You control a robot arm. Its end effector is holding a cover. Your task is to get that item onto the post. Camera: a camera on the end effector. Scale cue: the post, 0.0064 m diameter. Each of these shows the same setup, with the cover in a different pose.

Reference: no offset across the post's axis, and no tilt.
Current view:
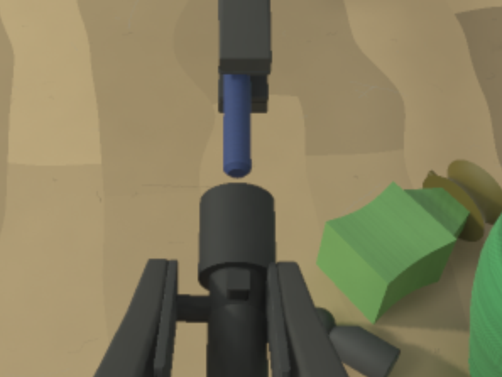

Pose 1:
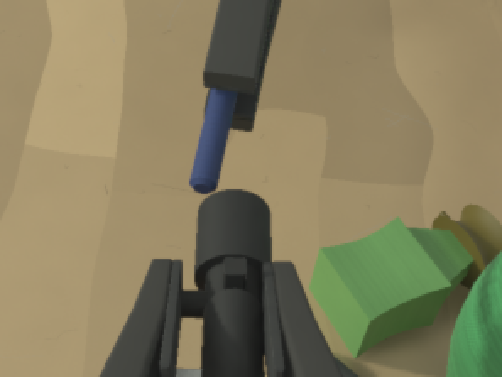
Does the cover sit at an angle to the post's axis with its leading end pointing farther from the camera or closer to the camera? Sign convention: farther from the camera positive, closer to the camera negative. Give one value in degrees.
14.4

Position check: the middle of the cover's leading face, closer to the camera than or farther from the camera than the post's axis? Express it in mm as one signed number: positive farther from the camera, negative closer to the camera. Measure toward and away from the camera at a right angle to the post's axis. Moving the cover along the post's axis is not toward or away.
3.8
